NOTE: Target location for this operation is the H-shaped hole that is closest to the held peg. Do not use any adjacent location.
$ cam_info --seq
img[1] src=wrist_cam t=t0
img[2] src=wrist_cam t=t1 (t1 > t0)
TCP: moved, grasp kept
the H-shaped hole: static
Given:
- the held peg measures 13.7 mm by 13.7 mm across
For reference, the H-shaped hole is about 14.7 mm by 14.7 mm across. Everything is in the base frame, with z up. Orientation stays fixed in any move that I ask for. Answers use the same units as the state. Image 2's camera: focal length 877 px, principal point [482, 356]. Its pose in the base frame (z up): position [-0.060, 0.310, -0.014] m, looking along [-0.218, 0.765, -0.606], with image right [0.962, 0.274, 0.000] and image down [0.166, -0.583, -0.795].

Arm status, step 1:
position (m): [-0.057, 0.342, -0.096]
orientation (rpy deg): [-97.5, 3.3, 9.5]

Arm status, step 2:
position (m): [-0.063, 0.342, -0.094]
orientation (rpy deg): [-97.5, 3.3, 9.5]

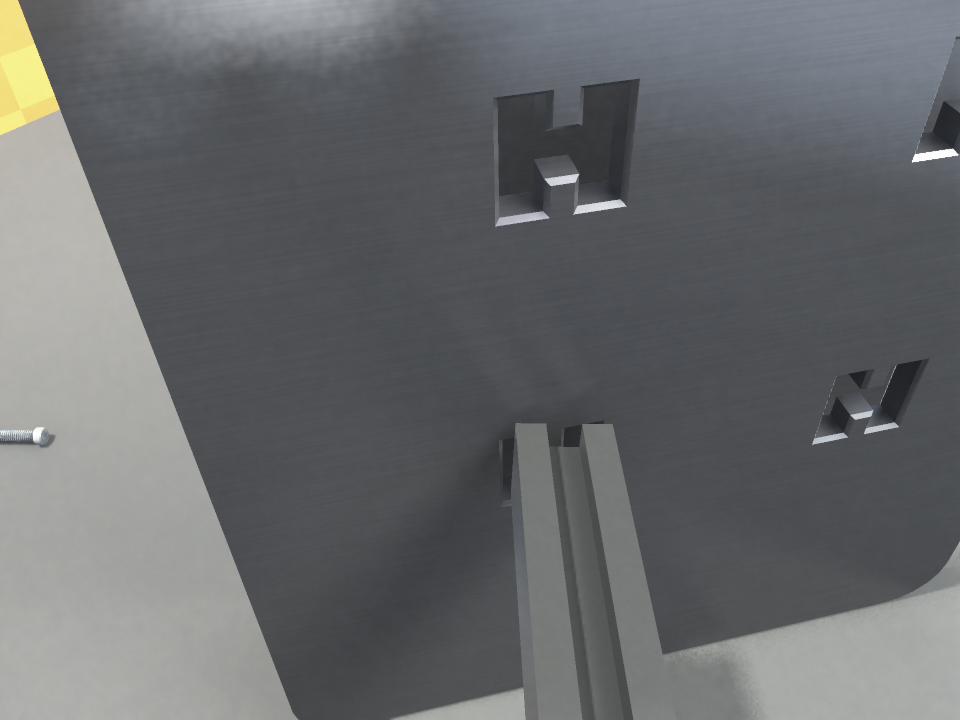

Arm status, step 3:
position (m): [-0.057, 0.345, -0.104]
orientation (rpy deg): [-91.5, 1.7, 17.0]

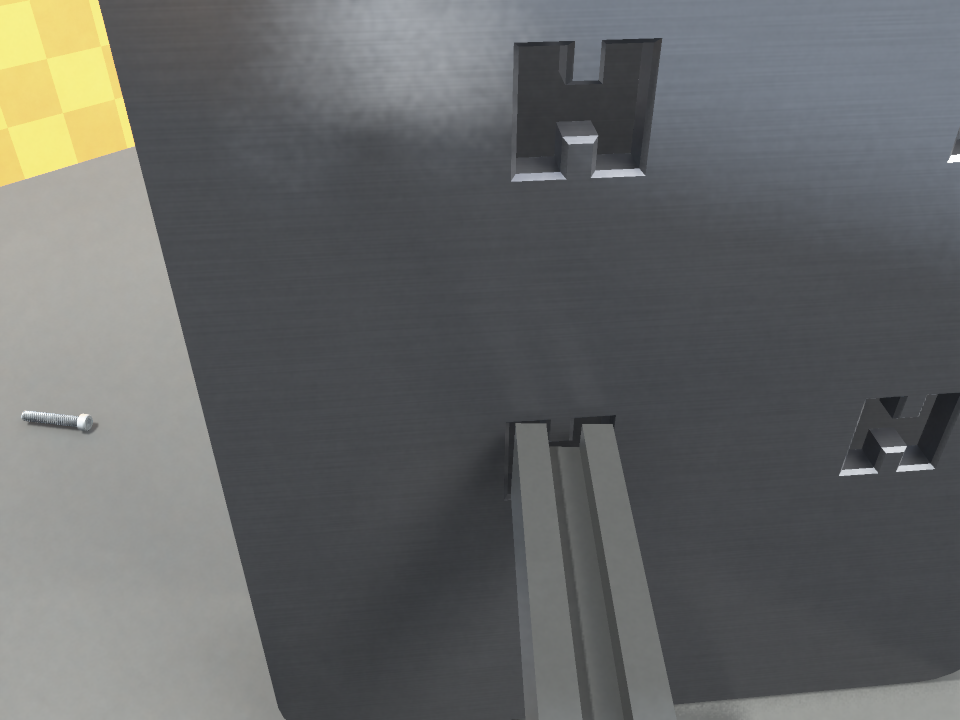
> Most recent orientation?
[-91.5, 1.7, 17.0]

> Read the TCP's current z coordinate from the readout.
-0.104

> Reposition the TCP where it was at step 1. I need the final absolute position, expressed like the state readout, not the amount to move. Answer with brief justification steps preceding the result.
Now at [-0.057, 0.345, -0.104]
Move by [0.000, -0.003, 0.008]
x: -0.057 + 0.000 = -0.057
y: 0.345 - 0.003 = 0.342
z: -0.104 + 0.008 = -0.096
So: [-0.057, 0.342, -0.096]
